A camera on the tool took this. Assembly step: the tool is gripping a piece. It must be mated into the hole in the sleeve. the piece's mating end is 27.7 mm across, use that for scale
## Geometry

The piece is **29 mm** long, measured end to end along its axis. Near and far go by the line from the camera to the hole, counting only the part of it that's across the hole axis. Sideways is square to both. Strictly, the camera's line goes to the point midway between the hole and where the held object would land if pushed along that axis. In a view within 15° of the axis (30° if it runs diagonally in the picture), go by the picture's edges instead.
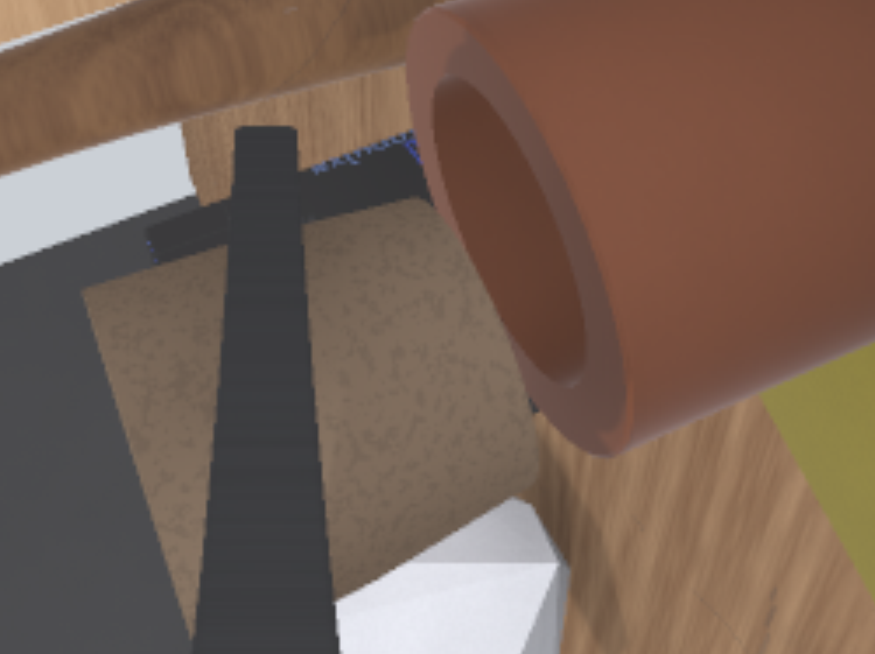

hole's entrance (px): (502, 227)
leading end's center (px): (466, 338)
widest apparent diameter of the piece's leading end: 310 px
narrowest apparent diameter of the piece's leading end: 70 px
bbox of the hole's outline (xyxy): [432, 75, 586, 385]
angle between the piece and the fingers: 70.1°
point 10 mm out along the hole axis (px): (400, 267)
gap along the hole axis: 8 mm
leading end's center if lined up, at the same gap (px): (423, 258)
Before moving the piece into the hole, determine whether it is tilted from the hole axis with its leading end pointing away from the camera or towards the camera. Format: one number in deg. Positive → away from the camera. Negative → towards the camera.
0.0
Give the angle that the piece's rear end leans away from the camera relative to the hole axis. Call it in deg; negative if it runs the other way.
0.0
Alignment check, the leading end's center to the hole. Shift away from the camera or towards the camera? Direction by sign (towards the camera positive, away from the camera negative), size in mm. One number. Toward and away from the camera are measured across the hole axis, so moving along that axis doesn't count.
-4
